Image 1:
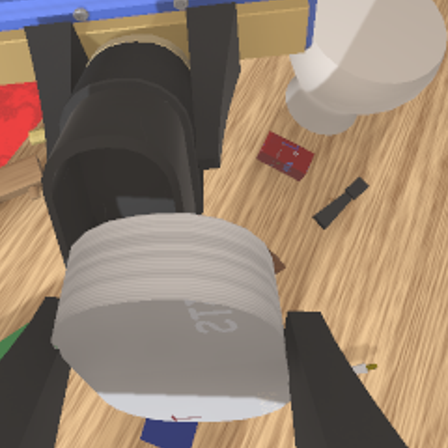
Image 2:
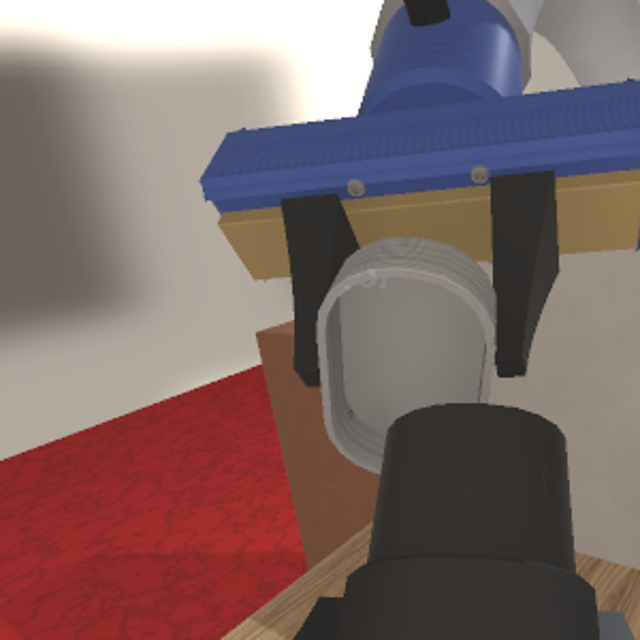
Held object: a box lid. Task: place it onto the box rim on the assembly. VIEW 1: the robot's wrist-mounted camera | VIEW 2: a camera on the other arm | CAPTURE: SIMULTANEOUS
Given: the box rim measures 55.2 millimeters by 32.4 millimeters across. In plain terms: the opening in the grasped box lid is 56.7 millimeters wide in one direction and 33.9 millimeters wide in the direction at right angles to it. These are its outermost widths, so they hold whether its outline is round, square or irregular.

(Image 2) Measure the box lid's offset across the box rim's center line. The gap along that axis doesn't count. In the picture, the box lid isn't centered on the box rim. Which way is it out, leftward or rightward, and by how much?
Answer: Leftward, 16 mm
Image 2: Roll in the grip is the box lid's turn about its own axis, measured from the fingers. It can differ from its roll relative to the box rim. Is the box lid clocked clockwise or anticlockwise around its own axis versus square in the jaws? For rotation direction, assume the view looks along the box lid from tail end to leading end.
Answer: anticlockwise
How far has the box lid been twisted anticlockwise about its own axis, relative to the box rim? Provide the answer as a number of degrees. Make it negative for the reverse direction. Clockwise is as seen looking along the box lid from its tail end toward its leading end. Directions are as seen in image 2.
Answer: 4
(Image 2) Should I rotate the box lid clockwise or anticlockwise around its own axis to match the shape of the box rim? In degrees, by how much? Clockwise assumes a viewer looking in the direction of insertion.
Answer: clockwise, 4°
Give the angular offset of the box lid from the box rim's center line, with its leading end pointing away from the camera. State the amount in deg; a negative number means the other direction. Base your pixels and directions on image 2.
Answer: -16
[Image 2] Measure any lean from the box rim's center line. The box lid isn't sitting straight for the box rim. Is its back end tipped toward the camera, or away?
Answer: Away
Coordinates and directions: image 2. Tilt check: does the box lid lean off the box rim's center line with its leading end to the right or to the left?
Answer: left
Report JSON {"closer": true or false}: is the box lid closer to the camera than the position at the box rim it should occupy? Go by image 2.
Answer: {"closer": false}
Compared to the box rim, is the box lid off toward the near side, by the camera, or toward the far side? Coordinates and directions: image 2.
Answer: Toward the far side, 2 mm.
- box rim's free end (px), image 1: (120, 232)
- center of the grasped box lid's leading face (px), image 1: (184, 296)
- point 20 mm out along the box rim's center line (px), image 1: (105, 302)
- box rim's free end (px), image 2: (474, 475)
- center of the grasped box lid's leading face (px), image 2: (404, 388)
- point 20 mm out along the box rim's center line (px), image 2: (477, 389)
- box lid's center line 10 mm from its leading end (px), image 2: (411, 360)
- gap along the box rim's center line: 20 mm
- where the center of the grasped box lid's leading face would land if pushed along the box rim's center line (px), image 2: (392, 472)
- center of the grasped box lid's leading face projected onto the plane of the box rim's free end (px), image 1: (187, 228)
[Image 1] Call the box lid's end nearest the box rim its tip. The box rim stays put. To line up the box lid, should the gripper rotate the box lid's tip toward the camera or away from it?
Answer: Rotate the tip 16° away from the camera.
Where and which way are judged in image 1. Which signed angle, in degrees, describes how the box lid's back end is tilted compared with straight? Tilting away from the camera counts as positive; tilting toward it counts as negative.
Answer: +16°
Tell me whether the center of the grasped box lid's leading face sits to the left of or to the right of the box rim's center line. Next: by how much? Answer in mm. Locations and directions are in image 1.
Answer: right, 16 mm
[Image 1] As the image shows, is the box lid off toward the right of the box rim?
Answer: Yes
